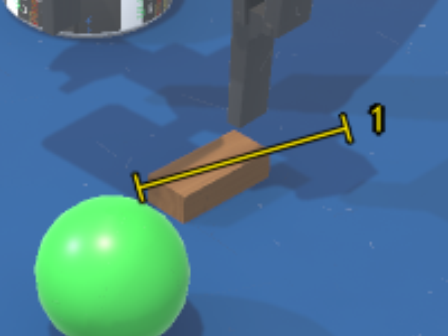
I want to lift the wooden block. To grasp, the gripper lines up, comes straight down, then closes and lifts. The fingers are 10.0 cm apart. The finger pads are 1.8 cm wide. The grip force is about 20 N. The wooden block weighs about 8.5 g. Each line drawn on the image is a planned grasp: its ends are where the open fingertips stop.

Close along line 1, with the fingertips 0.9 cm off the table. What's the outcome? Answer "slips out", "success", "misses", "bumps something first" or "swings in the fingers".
success
